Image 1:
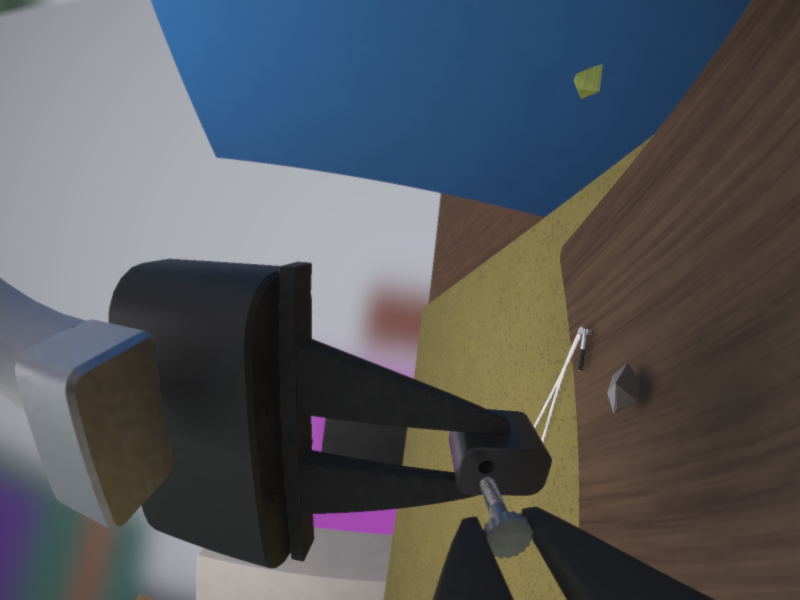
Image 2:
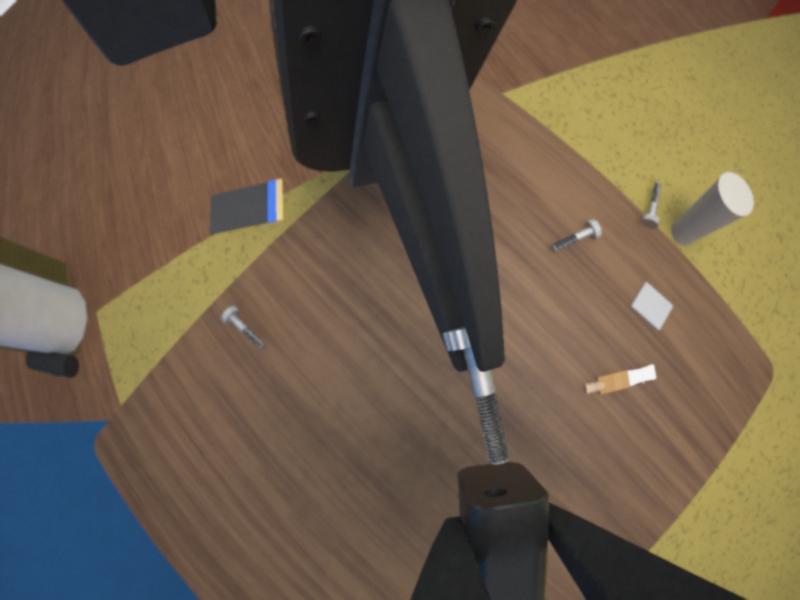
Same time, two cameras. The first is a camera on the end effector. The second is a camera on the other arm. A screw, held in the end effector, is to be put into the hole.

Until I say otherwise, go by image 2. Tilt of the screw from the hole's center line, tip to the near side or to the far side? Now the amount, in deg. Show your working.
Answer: If it were straight, the screw would be seen about 72° from end-on
It's seen about 69° from end-on
Its tail end leans 72 - 69 = 3° to the near side, so its tip points to the far side
Answer: Far side, 3°

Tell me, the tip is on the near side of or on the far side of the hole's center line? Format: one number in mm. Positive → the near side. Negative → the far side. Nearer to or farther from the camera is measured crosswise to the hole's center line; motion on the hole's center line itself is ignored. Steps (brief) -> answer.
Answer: Image 2: tip at (499, 460), hole at (495, 492)
Image 1: tip at (487, 483), hole at (486, 467)
Let g be the gap along the axis, d the offset away from image 2's camera, and s the offset to the right in image 2
s ≈ 1.0 mm
In image 2 it looks 7.3 mm out along the axis: 0.93 g + 0.38 d = 7.3
In image 1 it looks -1.1 mm across the axis (right is positive): 0.8 d - 0.59 s = -1.1
Solving: g = 8.1 mm, d = -0.6 mm
Answer: 0.6

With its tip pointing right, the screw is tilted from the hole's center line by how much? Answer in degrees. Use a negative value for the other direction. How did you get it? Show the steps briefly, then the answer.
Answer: Tip at (499, 460)
20 mm back along its center line: (481, 376)
If it were straight, that would be at (494, 373)
The difference has a component of 13.9 px left
At about 4.54 px/mm, that's 13.9 / 4.54 = 3.1 mm
Its tail end leans asin(3.1 / 20) = 9° that way, so its tip points right
Answer: 9
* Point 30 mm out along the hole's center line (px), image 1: (504, 528)
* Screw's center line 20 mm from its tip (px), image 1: (500, 516)
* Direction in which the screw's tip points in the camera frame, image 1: [0.03, -0.03, 1.00]
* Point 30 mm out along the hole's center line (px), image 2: (489, 365)
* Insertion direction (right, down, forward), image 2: [0.07, 0.99, -0.08]
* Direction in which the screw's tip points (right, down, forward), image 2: [0.24, 0.97, -0.06]
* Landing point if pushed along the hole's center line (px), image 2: (500, 493)
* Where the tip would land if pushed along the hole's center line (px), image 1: (483, 469)
